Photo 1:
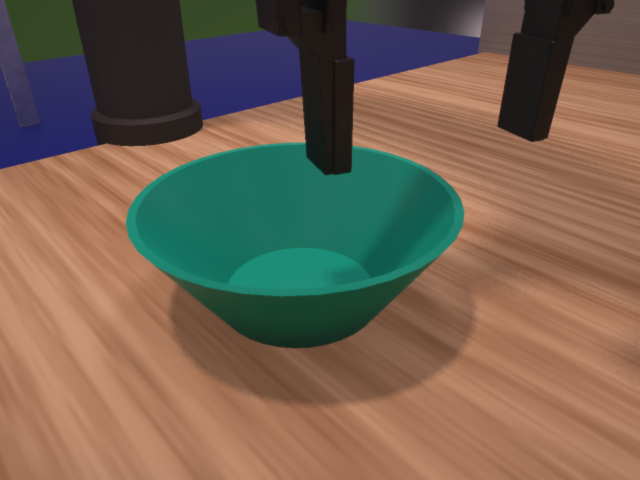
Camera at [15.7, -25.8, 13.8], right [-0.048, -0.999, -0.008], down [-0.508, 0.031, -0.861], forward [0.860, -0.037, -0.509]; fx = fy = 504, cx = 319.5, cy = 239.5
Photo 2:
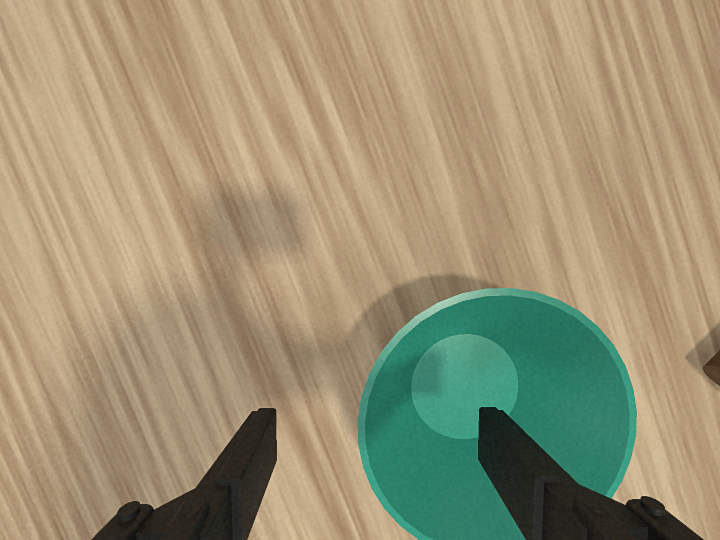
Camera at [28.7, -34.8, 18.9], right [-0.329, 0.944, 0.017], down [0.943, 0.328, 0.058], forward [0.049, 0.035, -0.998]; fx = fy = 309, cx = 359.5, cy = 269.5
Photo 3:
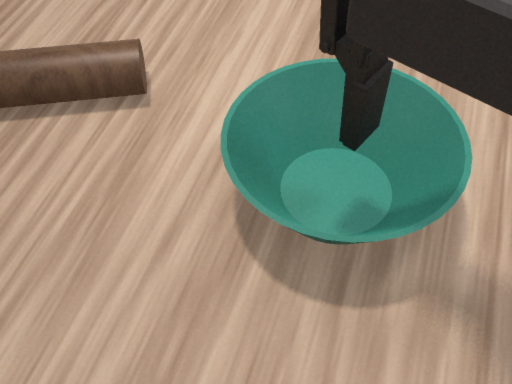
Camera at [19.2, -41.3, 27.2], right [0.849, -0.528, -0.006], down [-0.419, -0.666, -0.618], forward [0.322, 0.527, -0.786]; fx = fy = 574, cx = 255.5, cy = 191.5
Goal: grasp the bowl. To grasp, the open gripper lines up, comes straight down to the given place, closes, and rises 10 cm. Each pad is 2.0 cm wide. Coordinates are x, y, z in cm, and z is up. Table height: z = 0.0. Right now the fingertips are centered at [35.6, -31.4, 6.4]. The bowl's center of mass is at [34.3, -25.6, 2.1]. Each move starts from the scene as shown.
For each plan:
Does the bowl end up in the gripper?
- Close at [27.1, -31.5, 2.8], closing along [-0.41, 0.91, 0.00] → No.
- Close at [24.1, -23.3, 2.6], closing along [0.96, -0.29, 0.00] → No.
